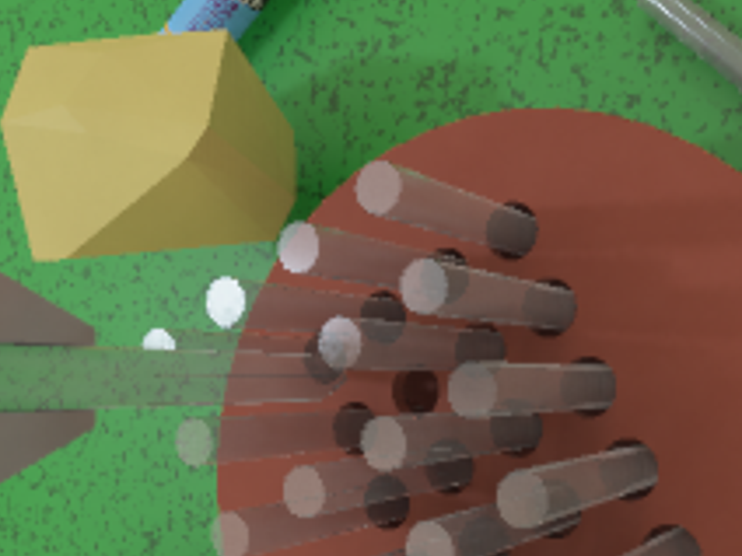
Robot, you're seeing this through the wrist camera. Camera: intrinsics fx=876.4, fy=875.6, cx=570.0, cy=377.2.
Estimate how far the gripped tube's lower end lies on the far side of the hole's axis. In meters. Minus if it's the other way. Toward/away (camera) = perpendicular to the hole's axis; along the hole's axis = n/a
-0.0004
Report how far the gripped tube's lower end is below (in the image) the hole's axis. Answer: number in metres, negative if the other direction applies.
-0.0031
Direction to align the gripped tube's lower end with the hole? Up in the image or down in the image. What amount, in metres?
down, 0.0031 m
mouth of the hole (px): (415, 391)
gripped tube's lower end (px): (343, 377)
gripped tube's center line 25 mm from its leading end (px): (253, 377)
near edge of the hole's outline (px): (439, 390)
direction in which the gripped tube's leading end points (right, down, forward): [0.41, 0.00, 0.91]
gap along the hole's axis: 0.0267 m
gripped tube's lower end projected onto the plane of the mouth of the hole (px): (416, 377)
